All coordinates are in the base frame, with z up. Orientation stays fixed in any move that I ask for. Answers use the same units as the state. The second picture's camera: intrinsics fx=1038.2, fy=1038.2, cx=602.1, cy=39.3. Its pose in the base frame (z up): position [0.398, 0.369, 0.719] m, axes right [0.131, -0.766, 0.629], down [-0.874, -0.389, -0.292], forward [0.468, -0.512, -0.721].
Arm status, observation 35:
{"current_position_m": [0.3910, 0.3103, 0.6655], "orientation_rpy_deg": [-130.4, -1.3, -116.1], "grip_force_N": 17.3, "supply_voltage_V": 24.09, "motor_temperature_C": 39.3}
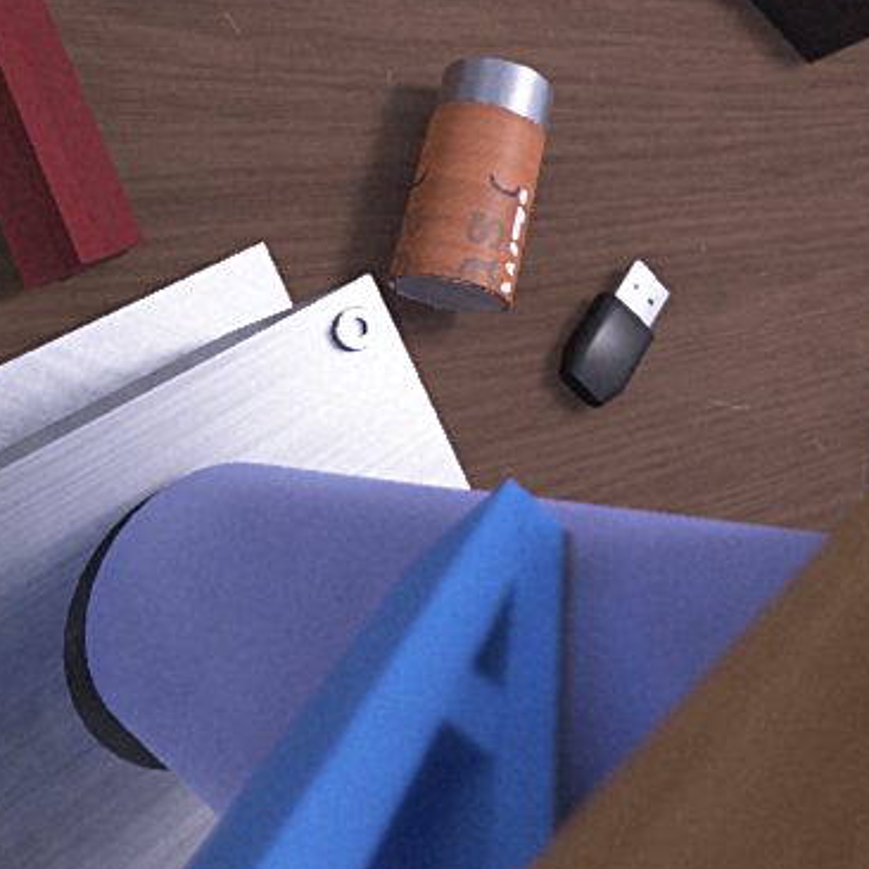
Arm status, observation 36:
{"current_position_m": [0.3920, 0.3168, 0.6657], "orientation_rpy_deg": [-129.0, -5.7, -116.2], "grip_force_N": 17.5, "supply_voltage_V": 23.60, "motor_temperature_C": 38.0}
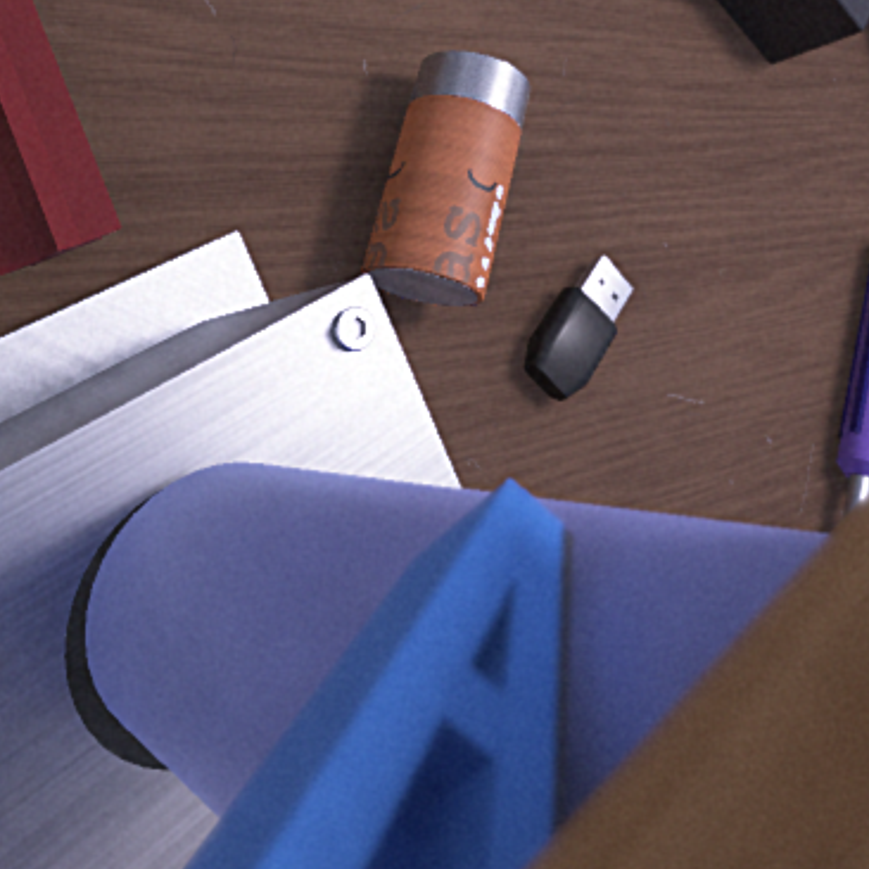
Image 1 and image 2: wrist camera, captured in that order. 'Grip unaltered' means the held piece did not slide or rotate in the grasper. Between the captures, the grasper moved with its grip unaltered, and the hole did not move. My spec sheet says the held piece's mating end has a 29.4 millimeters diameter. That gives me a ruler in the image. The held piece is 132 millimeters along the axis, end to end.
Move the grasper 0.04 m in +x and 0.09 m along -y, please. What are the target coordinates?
[0.4320, 0.2268, 0.6657]
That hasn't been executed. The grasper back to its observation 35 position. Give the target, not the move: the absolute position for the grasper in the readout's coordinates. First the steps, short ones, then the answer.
Now at [0.3920, 0.3168, 0.6657]
Move by [-0.0010, -0.0065, -0.0002]
x: 0.3920 - 0.0010 = 0.3910
y: 0.3168 - 0.0065 = 0.3103
z: 0.6657 - 0.0002 = 0.6655
Final answer: [0.3910, 0.3103, 0.6655]
